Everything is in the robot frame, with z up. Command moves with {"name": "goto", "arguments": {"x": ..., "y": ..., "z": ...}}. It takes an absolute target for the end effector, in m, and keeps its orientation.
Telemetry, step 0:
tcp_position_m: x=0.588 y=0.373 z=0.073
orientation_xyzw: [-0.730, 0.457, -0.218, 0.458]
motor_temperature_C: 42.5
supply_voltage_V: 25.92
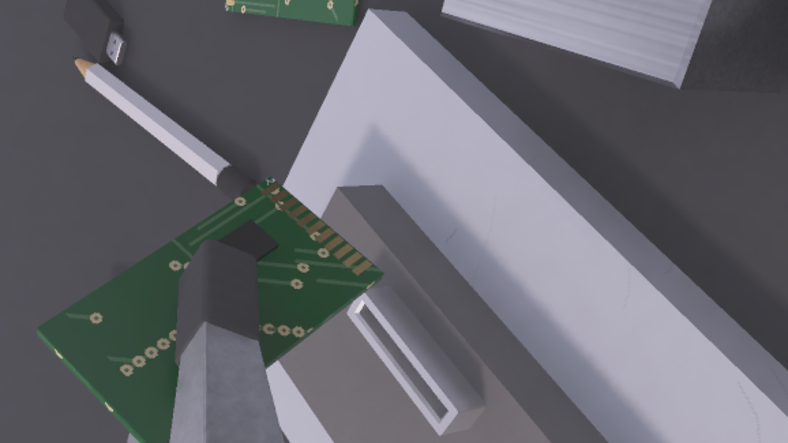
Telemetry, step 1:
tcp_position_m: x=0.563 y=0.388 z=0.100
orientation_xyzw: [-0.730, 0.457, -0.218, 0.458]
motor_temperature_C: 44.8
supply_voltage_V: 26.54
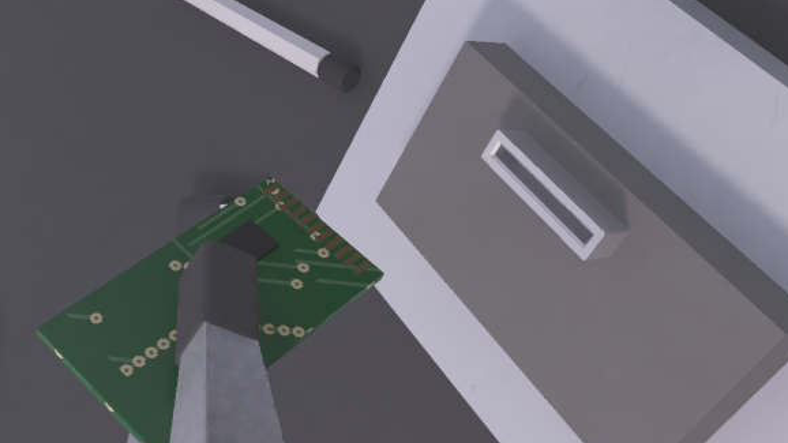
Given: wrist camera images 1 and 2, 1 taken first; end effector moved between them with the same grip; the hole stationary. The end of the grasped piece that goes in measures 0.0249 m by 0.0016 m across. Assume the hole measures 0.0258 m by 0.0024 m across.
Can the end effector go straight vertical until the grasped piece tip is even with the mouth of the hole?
{"name": "goto", "arguments": {"x": 0.563, "y": 0.388, "z": 0.053}}

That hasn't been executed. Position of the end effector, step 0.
x=0.588 y=0.373 z=0.073

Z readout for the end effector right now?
0.100 m

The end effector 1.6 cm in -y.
{"name": "goto", "arguments": {"x": 0.563, "y": 0.372, "z": 0.100}}
